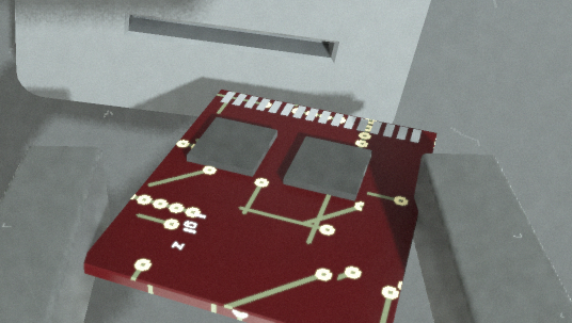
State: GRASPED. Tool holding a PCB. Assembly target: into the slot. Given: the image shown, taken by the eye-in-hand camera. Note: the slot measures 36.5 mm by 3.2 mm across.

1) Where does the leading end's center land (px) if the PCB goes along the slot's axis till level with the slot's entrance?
(316, 57)

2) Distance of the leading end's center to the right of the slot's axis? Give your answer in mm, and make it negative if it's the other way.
+14.8

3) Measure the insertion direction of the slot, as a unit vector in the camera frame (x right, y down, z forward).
[0.01, -0.51, 0.86]

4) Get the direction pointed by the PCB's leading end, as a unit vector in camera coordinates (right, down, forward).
[0.34, -0.43, 0.84]

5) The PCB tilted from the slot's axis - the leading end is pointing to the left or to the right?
right

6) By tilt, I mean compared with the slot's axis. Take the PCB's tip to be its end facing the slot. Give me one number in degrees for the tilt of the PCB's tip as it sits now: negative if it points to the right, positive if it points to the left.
-19°

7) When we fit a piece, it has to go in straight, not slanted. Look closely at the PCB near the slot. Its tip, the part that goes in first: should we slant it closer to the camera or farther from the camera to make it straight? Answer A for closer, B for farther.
A

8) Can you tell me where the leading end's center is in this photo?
(324, 113)

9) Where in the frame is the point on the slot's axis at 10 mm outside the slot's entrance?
(230, 67)

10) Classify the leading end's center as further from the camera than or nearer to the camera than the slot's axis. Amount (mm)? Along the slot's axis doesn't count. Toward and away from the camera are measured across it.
4.7 mm further

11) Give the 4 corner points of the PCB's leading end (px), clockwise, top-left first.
(221, 88), (437, 132), (435, 141), (221, 97)

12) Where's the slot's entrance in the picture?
(231, 38)

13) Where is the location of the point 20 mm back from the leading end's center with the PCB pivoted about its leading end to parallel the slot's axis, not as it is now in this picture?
(336, 199)

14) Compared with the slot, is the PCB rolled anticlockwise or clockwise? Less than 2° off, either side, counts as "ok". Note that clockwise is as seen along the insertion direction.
anticlockwise

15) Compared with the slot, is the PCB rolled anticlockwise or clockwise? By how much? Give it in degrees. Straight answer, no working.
8° anticlockwise

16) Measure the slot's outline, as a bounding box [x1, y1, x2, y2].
[127, 16, 335, 59]
